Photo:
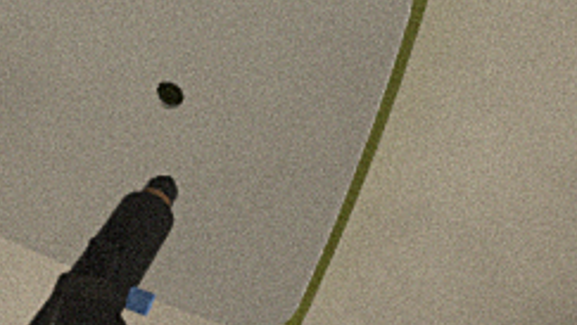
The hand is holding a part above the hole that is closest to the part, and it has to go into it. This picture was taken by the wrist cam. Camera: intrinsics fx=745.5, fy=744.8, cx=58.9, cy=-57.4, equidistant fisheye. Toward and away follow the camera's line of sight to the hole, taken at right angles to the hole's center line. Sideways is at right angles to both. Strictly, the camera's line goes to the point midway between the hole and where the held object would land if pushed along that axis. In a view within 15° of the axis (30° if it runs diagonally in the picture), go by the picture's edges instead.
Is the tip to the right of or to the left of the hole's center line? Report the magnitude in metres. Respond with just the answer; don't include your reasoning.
0.010 m right

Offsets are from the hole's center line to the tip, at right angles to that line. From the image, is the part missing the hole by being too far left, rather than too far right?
No

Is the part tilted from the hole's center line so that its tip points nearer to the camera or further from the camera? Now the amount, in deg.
0°

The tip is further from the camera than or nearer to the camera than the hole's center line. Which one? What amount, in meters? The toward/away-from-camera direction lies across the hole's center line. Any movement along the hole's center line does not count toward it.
0.003 m further
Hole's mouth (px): (168, 95)
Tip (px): (167, 182)
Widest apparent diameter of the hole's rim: 31 px
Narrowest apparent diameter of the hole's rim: 26 px
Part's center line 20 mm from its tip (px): (131, 237)
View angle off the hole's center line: 30°
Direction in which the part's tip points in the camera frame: [0.43, -0.23, 0.87]
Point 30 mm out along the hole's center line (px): (121, 157)
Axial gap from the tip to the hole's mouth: 0.024 m
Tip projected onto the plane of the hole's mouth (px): (200, 128)
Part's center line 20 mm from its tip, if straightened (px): (131, 237)
